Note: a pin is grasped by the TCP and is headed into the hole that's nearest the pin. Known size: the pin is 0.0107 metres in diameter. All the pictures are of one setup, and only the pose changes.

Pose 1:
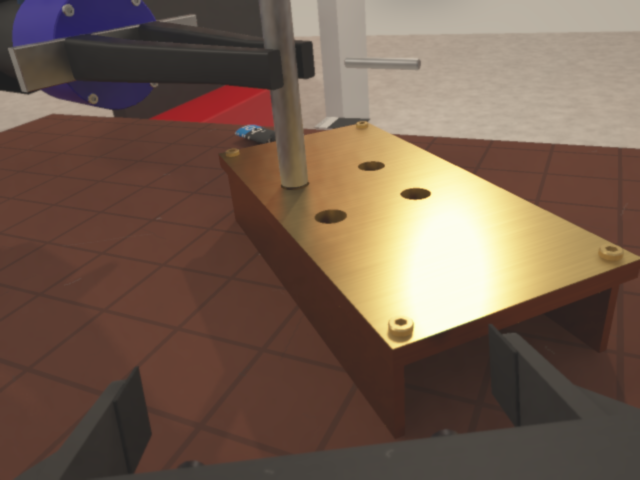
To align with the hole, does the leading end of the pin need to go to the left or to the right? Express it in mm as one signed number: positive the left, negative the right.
0.0

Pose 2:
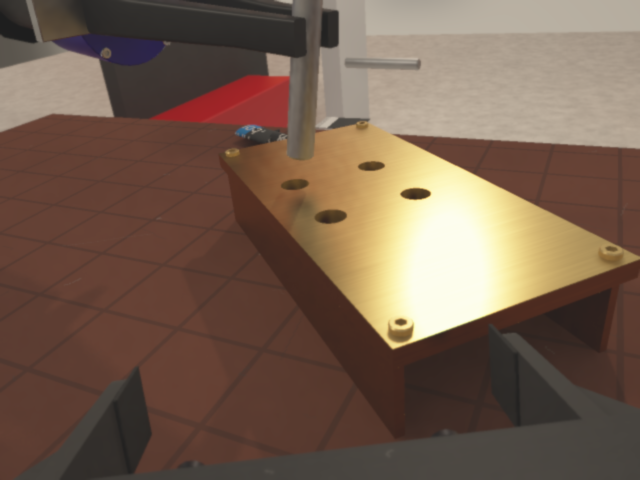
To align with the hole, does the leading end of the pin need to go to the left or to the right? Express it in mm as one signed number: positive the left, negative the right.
3.2

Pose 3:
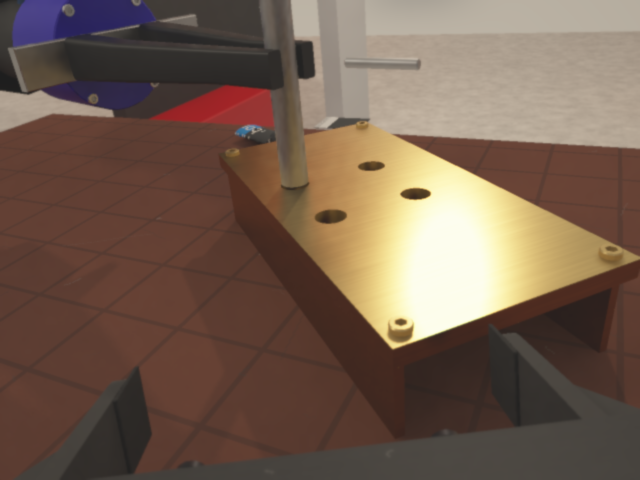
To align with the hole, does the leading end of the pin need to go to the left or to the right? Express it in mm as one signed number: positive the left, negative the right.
0.1

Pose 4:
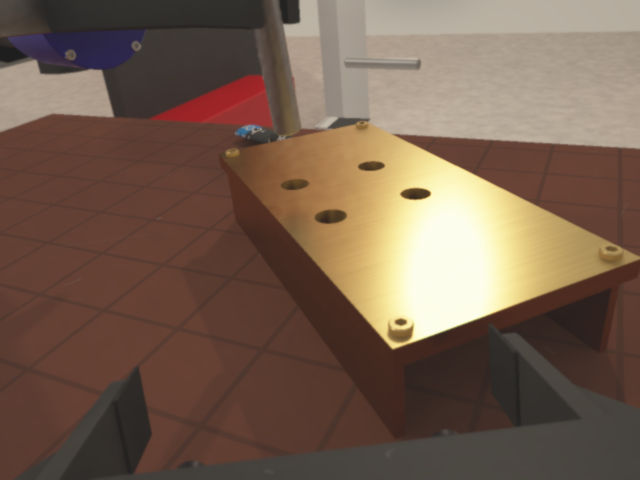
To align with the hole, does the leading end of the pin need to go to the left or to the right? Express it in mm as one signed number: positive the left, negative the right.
-0.3

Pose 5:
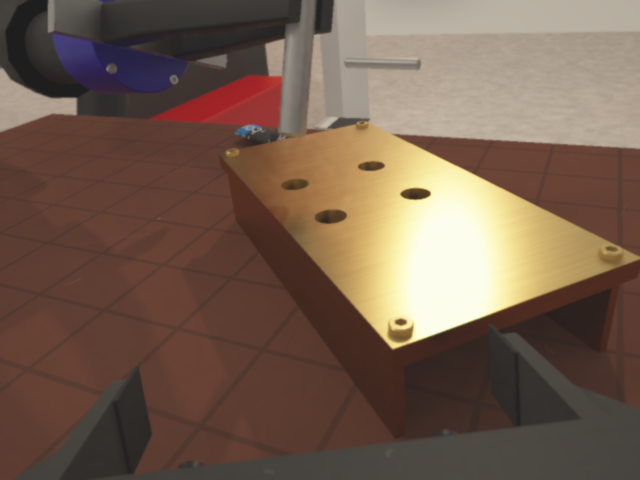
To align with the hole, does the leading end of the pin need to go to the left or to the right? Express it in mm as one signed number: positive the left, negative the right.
0.8

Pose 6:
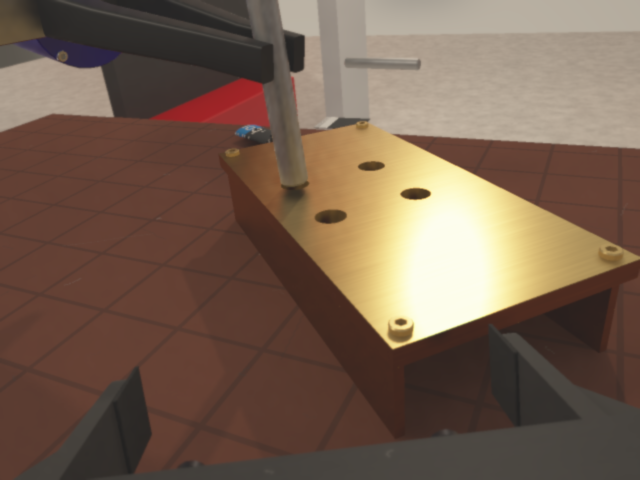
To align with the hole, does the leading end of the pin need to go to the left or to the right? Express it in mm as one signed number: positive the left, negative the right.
0.1

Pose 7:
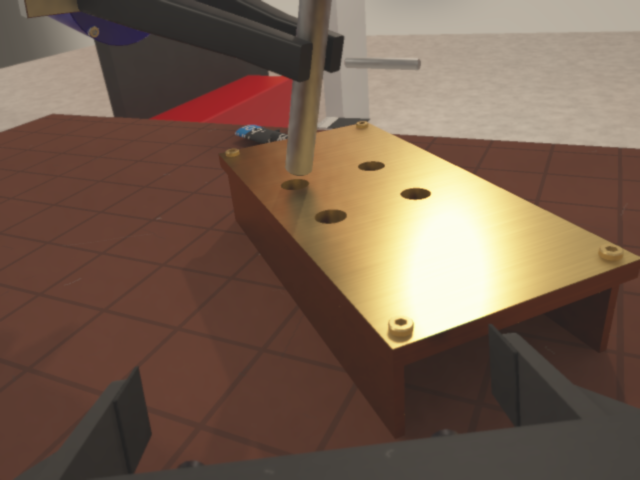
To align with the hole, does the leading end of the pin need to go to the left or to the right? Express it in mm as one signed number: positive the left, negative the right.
2.0

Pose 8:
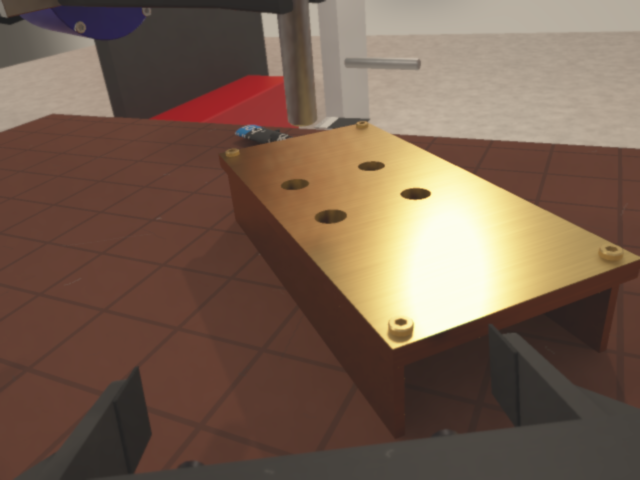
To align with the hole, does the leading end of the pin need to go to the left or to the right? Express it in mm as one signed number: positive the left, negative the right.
5.4
